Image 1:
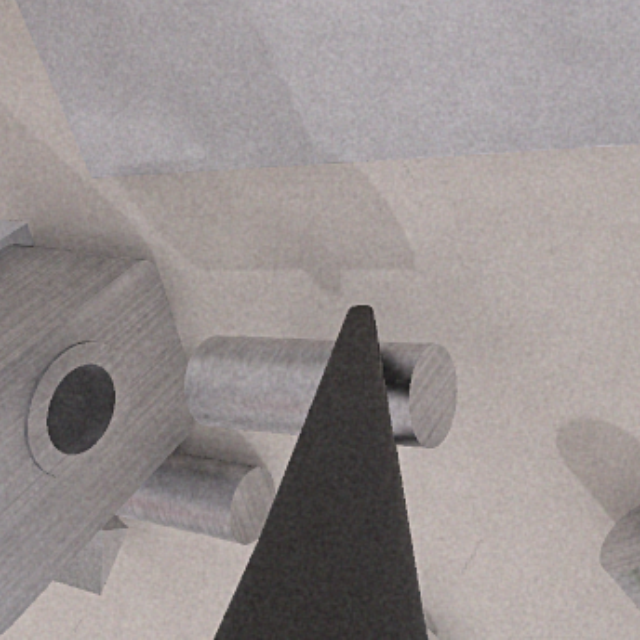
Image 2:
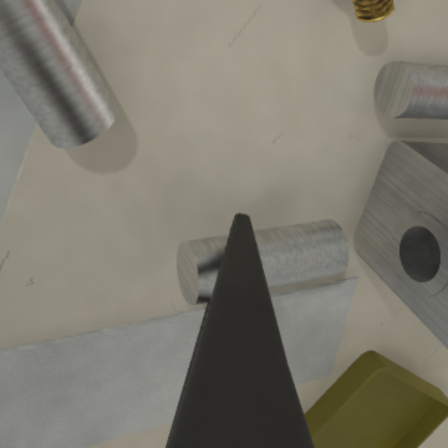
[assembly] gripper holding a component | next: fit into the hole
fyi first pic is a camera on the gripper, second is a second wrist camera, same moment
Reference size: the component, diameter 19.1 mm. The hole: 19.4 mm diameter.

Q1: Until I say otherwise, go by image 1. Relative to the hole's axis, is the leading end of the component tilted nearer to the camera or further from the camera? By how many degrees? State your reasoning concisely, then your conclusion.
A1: If it were straight, the component would be seen about 54° from end-on
It's seen about 49° from end-on
Its rear end leans 54 - 49 = 5° nearer to the camera, so its leading end points further from the camera
So: 5° further
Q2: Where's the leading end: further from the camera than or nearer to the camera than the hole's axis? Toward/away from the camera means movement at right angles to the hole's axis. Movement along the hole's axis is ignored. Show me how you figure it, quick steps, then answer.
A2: Image 1: leading end at (216, 380), hole at (82, 409)
Image 2: leading end at (332, 247), hole at (419, 253)
Let g be the gap along the axis, d the offset away from image 1's camera, and s the offset downward in image 1
s ≈ -11.3 mm
In image 1 it looks 24.1 mm out along the axis: 0.73 g + 0.68 d + 0.02 s = 24.1
In image 2 it looks -4.3 mm across the axis (down is positive): -1.0 d - 0.09 s = -4.3
Solving: g = 28.4 mm, d = 5.3 mm
So: further
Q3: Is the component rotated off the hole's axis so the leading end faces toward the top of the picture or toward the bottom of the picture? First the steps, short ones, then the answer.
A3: Leading end at (216, 380)
50 mm back along its center line: (423, 394)
If it were straight, that would be at (430, 420)
The difference has a component of 23.0 px toward the top of the picture
At about 5.44 px/mm, that's 23.0 / 5.44 = 4.2 mm
Its rear end leans asin(4.2 / 50) = 5° that way, so its leading end points toward the bottom of the picture
So: down
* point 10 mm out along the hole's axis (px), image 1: (118, 416)
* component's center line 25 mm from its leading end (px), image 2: (267, 258)
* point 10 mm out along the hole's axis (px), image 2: (397, 255)
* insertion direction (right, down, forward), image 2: [0.86, 0.04, 0.51]
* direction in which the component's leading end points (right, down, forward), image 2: [0.88, -0.07, 0.46]
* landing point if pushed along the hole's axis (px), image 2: (394, 243)
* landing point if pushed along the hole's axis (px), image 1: (114, 361)
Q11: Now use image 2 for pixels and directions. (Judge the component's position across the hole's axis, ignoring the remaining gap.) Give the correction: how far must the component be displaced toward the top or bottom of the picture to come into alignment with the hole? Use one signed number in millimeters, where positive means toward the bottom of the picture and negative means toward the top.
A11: +4.2 mm
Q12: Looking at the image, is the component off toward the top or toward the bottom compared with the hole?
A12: It's off toward the top of the image.
